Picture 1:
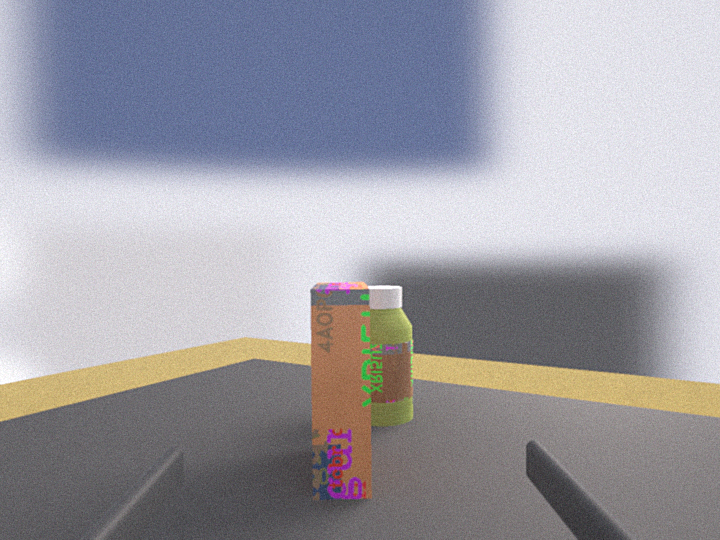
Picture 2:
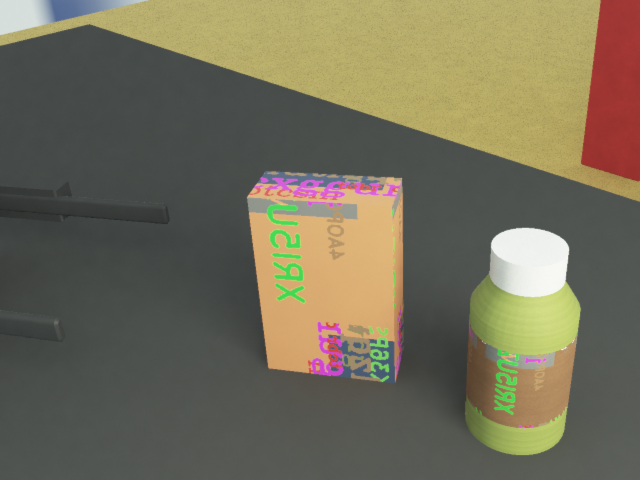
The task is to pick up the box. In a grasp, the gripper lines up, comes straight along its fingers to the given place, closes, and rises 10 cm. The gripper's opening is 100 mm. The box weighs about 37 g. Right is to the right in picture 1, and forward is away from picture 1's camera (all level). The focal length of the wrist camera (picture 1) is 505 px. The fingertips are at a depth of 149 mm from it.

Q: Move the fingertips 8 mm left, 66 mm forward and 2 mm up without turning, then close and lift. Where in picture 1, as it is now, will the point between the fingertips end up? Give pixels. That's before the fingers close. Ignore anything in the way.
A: [337, 395]

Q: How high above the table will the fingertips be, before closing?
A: 48 mm

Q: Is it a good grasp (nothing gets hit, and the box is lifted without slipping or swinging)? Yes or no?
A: No

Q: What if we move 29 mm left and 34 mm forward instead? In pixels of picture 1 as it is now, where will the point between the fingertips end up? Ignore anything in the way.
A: [277, 424]

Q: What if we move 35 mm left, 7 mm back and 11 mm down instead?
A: [232, 511]

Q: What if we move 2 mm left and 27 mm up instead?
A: [346, 371]

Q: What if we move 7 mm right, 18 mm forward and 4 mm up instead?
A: [376, 428]
